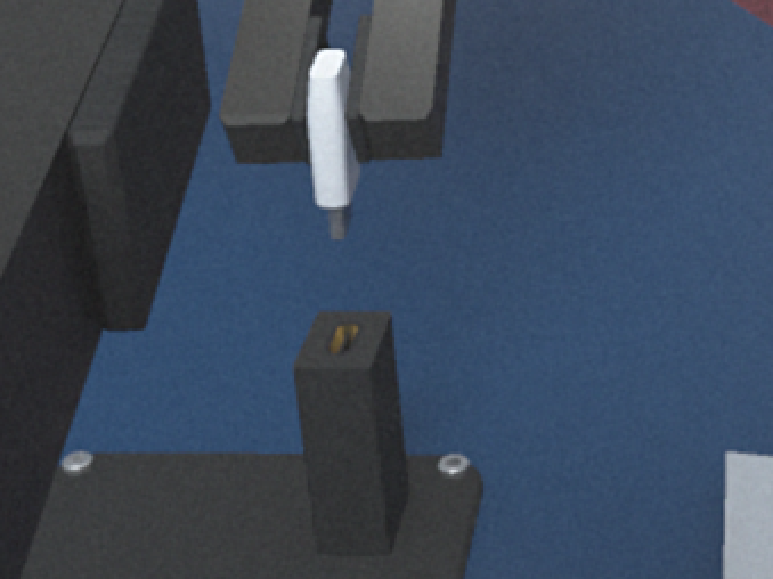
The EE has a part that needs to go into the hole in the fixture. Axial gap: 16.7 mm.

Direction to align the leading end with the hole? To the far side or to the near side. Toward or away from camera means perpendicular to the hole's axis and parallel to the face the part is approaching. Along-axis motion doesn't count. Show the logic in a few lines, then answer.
Leading end at [341, 226], hole at [343, 338]
Gap along the axis ≈ 16.7 mm
Pushed straight in, it lands at [352, 320]
Its miss has a component of 16.7 px to the far side
Scale that way ≈ 3.03 px/mm
Offset = 16.7 / 3.03 = 5.5 mm
So: near side
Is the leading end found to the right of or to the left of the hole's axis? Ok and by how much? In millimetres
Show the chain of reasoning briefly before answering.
Leading end at [341, 226], hole at [343, 338]
Gap along the axis ≈ 16.7 mm
Pushed straight in, it lands at [352, 320]
Its miss has a component of 11.1 px right
Scale that way ≈ 6.33 px/mm
Offset = 11.1 / 6.33 = 1.8 mm
So: 1.8 mm right
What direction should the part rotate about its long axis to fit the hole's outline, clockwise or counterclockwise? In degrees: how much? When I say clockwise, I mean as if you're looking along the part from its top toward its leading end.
2° clockwise
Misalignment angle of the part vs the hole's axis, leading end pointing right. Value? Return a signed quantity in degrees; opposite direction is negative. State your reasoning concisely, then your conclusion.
Leading end at [341, 226]
20 mm back along its center line: [332, 115]
If it were straight, that would be at [328, 108]
The difference has a component of 2.6 px right
At about 6.61 px/mm, that's 2.6 / 6.61 = 0.4 mm
Its top leans asin(0.4 / 20) = 1° that way, so its leading end points left
So: -1
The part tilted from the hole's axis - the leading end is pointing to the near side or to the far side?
far side
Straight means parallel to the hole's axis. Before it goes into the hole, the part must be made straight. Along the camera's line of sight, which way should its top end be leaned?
Away from the camera
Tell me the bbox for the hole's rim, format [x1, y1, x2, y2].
[328, 324, 357, 353]
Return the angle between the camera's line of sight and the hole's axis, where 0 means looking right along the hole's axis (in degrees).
61
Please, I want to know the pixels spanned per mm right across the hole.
6.4
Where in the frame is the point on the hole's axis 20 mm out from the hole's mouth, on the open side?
[330, 223]
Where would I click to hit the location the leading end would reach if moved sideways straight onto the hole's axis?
[332, 242]
